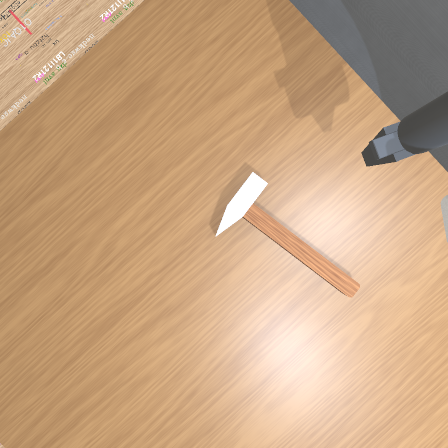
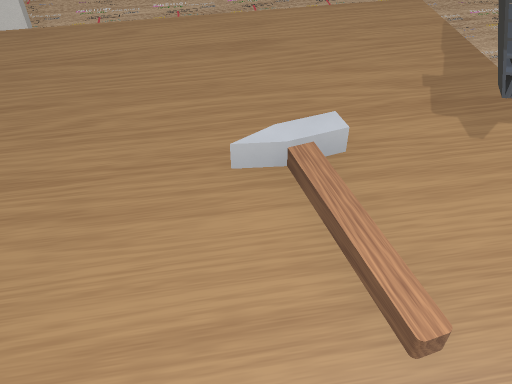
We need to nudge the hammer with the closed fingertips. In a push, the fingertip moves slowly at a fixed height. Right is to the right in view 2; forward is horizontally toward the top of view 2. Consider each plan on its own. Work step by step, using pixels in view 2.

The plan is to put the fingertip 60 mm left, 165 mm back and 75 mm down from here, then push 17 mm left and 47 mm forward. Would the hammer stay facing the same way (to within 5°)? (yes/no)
Center of mass: (303, 149)
Path: (468, 361) to (418, 292)
Looking along the push, its line passes 10 mm right of the center of mass.
The fingertip meets that side 45° from head-on, so it slides along it, and the force ends up near the center of mass.
Answer: yes

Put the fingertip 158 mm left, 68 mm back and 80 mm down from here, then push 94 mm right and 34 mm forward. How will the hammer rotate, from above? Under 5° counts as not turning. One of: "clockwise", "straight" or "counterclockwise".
Center of mass: (303, 149)
Path: (286, 240) to (405, 206)
Looking along the push, its line passes 84 mm right of the center of mass.
Pushing on the right turns it counterclockwise.
Answer: counterclockwise

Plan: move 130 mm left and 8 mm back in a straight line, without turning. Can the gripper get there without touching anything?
Path of the gripper's tip: (507, 92) to (326, 100)
Height above the table: 84 mm to 84 mm
Nothing is in the way.
Answer: Yes.

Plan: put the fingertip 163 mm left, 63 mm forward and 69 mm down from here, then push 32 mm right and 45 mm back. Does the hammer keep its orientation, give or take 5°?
Center of mass: (303, 149)
Path: (275, 123) to (315, 153)
Looking along the push, its line passes 2 mm left of the center of mass.
That leaves almost no lever to turn it.
Answer: Yes
